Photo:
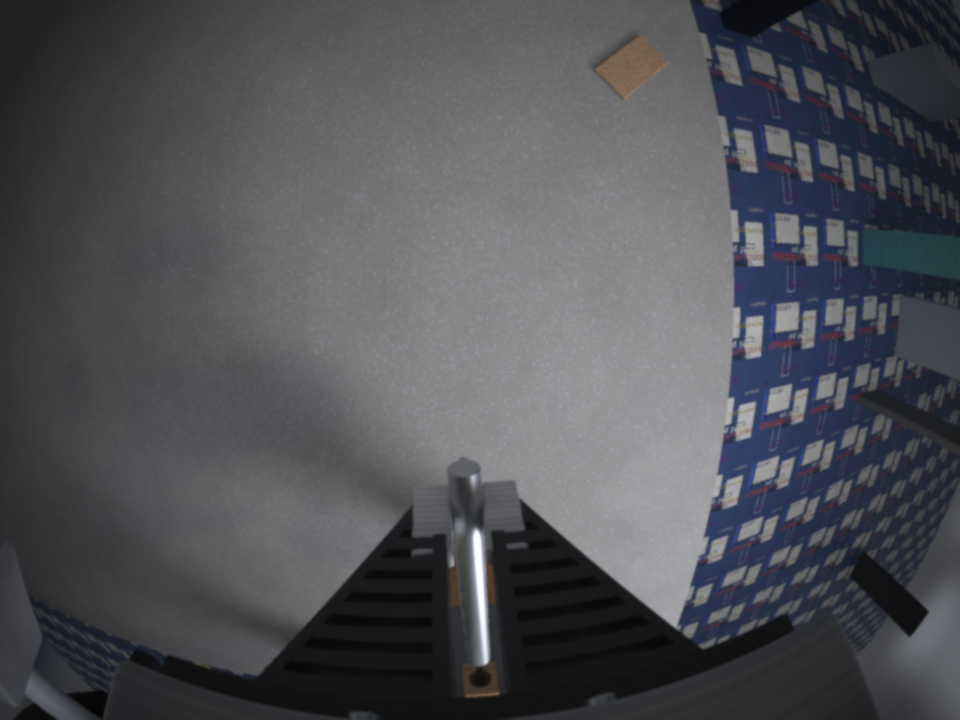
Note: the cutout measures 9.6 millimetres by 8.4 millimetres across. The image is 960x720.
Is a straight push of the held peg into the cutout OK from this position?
Yes. It's lined up and straight, so push it straight in.
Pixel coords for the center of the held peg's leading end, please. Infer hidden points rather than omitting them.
(478, 657)
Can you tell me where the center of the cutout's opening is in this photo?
(480, 678)
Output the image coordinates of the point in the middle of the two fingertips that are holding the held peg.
(465, 492)
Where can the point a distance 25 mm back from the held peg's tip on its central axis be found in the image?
(475, 616)
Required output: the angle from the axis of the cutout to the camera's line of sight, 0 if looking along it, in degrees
29
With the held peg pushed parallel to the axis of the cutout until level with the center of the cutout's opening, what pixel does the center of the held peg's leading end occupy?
(480, 677)
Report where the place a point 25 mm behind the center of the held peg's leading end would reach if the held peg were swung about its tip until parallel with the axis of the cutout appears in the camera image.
(475, 616)
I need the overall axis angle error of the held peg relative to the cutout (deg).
0
